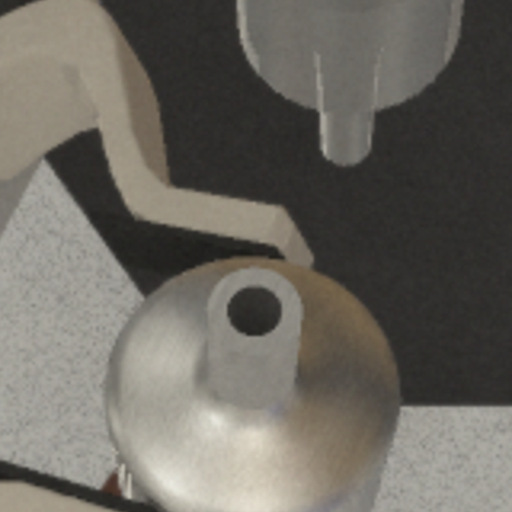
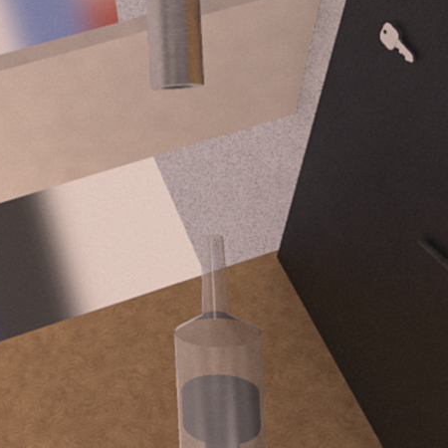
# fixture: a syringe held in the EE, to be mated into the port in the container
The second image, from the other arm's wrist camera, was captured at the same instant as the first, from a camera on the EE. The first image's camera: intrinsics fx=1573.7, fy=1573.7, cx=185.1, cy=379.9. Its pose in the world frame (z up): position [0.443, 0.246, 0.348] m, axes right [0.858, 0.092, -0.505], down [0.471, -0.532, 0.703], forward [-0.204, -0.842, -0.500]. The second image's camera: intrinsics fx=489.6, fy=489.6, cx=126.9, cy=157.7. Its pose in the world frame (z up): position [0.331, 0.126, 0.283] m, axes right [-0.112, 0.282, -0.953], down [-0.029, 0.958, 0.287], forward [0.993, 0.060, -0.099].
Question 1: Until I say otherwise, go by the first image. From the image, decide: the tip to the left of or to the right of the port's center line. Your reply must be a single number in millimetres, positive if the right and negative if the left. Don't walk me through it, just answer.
6.7

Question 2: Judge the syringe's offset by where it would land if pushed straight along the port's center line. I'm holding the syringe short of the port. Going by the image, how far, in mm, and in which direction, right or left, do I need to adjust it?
6.7 mm, left

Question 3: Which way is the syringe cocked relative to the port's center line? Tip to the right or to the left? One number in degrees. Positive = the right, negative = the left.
3

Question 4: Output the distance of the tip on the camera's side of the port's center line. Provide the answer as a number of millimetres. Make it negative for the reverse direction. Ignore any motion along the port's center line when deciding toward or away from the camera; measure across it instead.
-3.6

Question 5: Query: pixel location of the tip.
(345, 144)

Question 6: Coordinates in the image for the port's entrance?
(254, 310)

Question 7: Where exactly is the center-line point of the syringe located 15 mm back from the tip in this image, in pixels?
(348, 38)

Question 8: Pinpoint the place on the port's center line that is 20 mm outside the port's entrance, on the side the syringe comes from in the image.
(258, 217)

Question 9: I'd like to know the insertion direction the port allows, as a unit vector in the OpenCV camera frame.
[0.03, 0.36, 0.93]

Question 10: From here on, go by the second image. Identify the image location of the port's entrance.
(177, 87)

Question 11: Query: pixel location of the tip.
(212, 236)

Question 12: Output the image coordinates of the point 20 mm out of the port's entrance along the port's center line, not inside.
(183, 202)

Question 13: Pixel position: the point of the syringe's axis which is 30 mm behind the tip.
(220, 399)

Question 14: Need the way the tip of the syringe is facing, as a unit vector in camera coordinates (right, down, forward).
[-0.05, -1.00, 0.02]

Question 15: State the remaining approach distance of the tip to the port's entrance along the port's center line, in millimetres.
27.2 mm

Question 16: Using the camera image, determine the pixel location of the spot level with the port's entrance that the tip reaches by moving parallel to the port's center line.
(204, 88)

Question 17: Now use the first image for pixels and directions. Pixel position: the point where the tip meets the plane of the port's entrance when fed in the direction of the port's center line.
(326, 282)
